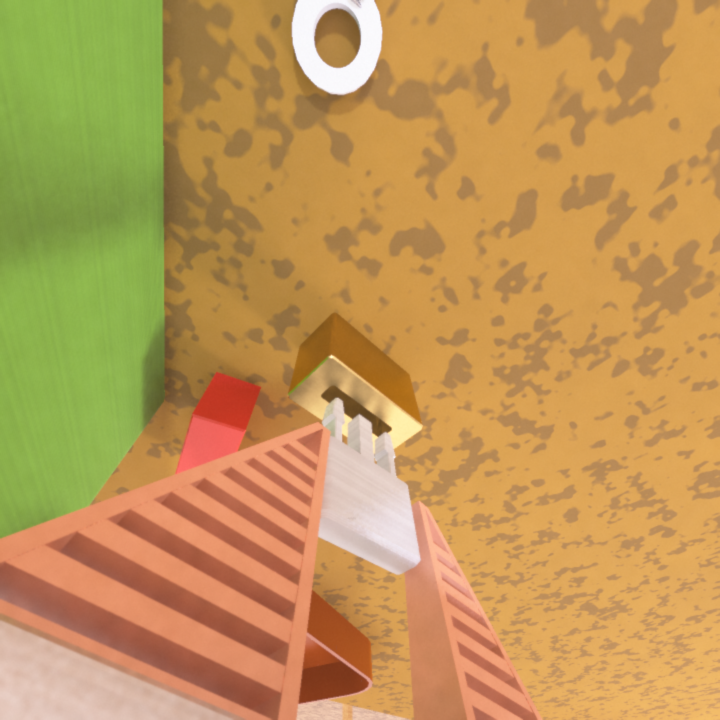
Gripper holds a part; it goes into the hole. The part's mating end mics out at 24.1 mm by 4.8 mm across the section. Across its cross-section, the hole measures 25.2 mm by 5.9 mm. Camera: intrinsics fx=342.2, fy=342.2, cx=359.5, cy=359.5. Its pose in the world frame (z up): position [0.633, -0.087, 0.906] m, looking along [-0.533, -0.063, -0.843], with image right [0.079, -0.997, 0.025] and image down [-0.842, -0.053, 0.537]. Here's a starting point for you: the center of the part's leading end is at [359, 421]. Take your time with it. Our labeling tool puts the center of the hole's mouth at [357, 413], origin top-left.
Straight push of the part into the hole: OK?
Yes. It's lined up and straight, so slide it straight in.
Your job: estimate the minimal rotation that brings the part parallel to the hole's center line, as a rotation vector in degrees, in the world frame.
[0, 0, 0]
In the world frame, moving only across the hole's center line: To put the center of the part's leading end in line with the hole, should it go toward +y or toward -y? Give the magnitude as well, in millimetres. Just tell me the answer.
+y, 0.3 mm
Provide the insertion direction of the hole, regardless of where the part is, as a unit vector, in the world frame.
[0.00, 0.00, -1.00]
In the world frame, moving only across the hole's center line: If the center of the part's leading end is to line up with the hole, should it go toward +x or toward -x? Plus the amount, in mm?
0.0 mm
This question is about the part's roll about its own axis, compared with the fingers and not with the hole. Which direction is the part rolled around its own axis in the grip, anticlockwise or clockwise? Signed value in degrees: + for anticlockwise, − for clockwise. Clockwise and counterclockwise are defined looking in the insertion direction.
0
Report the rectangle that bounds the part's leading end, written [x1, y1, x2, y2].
[325, 397, 391, 444]
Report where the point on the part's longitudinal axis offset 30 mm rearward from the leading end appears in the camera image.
[363, 518]
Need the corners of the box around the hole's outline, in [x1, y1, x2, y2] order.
[319, 383, 393, 438]
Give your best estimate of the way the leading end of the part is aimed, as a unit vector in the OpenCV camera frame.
[-0.03, -0.54, 0.84]
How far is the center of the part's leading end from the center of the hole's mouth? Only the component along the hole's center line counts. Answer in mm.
3.8 mm
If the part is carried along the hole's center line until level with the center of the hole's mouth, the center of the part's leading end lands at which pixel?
[359, 413]
